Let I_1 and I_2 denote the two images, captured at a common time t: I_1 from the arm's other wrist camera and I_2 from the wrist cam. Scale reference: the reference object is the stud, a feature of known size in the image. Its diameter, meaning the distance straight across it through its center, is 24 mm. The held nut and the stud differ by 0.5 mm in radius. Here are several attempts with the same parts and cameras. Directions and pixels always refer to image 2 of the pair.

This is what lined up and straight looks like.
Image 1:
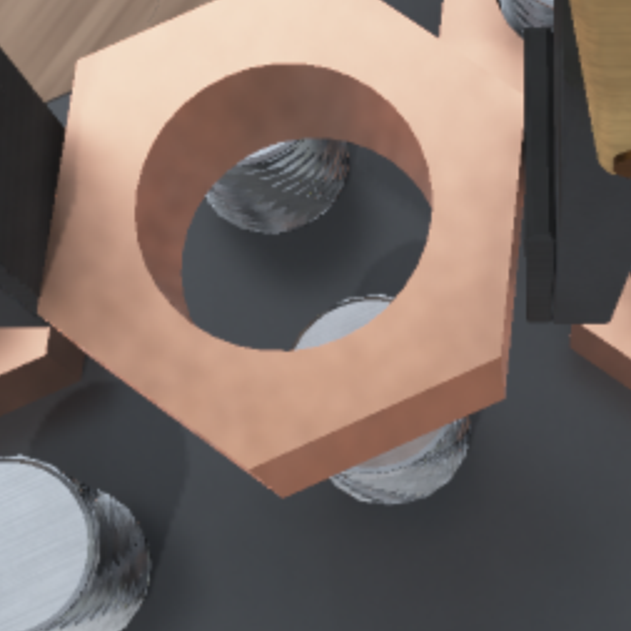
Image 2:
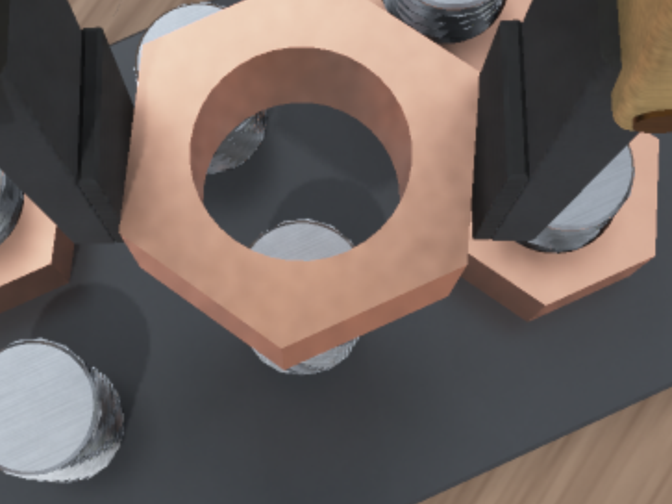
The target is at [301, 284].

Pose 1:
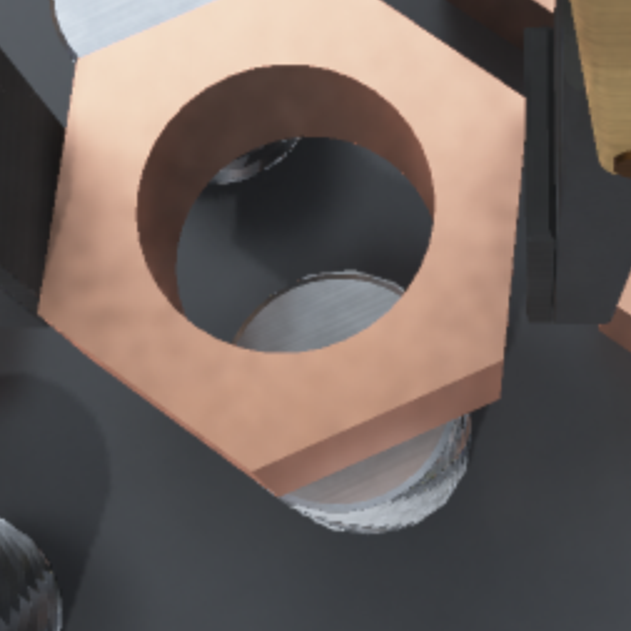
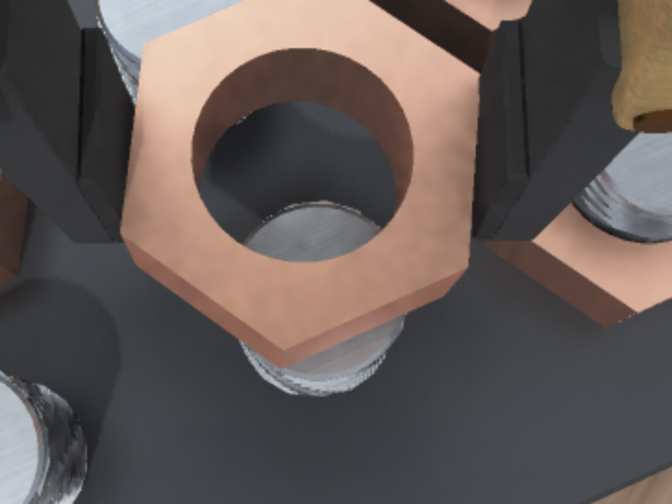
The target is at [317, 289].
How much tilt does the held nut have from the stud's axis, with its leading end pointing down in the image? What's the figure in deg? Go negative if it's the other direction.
2
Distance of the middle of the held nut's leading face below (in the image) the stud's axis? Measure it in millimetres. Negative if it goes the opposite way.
-11
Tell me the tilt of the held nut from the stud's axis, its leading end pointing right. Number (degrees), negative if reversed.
-2
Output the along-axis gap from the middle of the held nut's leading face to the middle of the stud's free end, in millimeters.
5 mm

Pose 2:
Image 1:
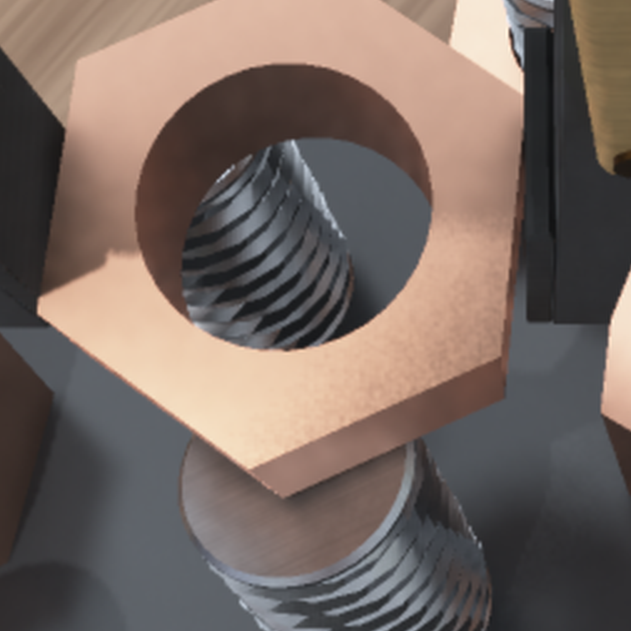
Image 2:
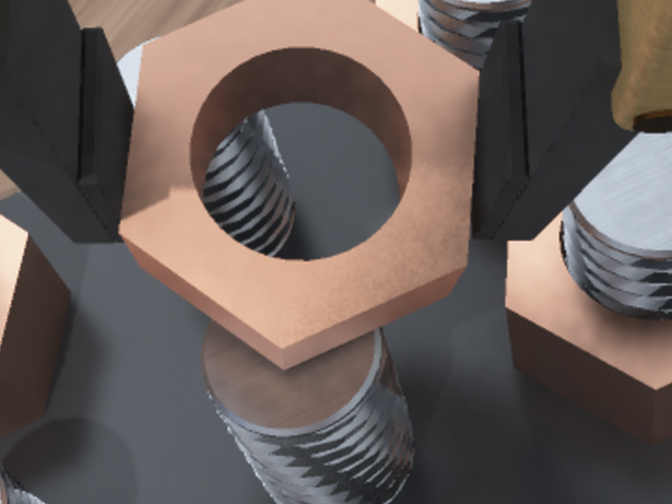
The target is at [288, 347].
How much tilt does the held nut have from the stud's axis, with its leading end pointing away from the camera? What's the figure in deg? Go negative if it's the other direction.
20
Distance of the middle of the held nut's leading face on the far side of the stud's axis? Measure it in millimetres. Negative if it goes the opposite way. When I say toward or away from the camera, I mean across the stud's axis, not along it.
15
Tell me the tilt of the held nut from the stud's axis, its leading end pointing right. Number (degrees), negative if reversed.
-4
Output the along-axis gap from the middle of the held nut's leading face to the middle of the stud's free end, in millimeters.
7 mm

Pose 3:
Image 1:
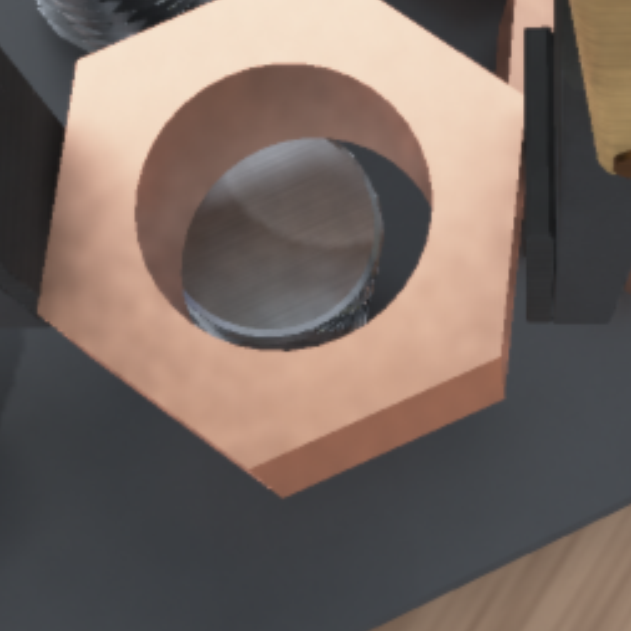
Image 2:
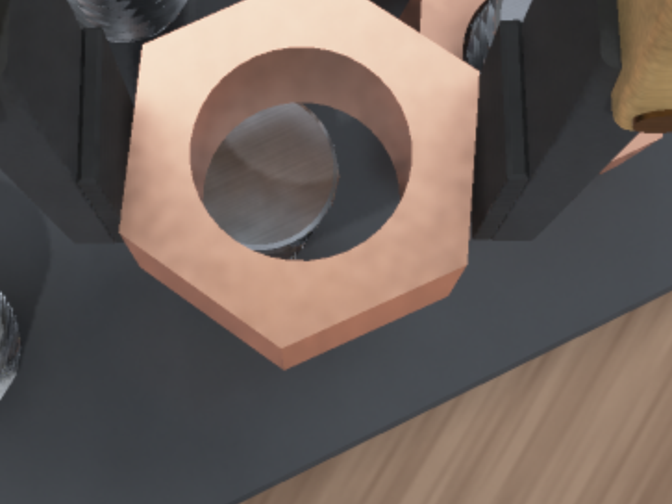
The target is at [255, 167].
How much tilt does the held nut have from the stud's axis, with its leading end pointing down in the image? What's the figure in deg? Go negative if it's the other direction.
2
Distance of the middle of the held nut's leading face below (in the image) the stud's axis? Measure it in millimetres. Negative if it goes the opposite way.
7
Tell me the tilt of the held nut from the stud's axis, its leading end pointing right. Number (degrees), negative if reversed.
7
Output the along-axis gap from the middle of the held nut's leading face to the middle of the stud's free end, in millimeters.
14 mm

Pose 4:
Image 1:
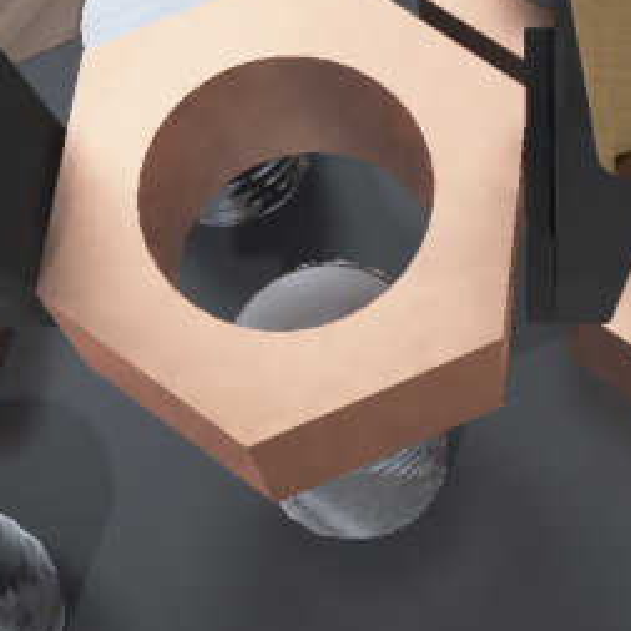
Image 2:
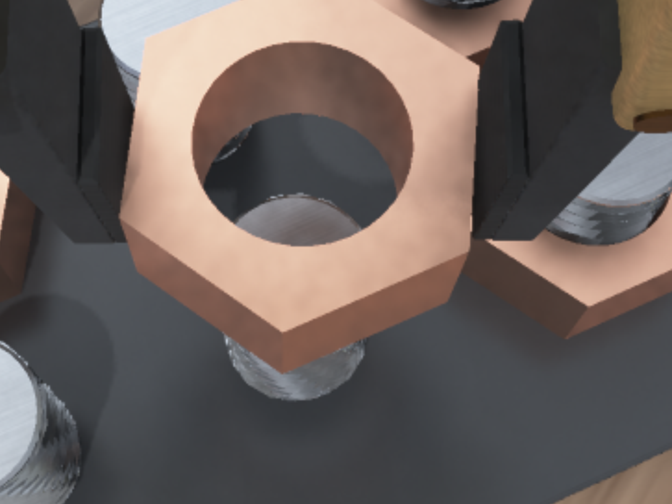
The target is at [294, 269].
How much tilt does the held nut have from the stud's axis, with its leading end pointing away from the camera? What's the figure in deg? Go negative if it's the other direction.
0
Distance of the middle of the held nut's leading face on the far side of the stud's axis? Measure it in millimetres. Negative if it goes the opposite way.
2
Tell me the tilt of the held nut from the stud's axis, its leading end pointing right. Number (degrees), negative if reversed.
-1
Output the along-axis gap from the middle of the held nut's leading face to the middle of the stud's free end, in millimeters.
22 mm
